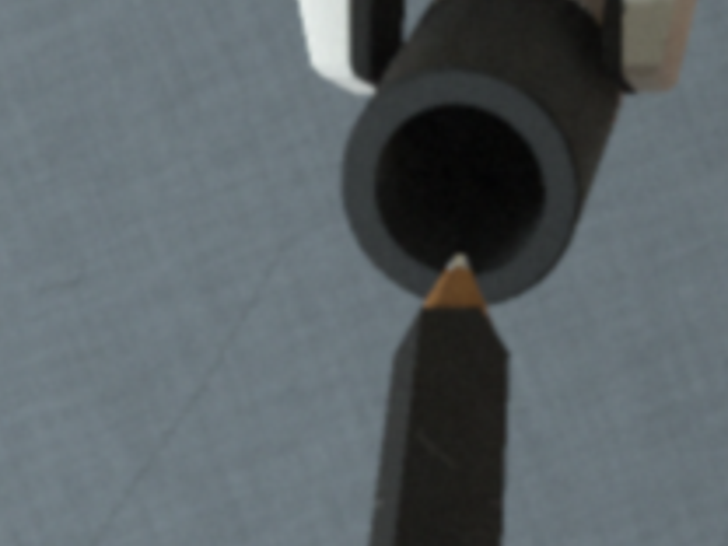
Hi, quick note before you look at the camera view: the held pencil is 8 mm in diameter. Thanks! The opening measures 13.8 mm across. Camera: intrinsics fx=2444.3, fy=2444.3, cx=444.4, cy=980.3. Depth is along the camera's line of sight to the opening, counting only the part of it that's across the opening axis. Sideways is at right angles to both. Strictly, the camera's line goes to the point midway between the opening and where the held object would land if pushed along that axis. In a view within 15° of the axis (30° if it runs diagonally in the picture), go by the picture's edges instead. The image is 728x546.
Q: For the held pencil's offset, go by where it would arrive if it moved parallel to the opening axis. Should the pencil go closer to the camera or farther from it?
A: Farther
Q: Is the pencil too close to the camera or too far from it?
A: Too close
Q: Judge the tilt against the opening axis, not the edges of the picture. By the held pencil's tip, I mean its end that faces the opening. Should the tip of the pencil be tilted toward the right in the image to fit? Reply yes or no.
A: yes
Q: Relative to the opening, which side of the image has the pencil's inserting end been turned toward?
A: Left
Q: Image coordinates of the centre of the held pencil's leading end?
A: [459, 260]
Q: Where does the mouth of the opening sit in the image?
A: [459, 191]
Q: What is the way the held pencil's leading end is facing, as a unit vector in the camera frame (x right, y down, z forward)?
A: [0.04, -0.61, 0.79]
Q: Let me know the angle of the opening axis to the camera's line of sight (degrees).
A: 22
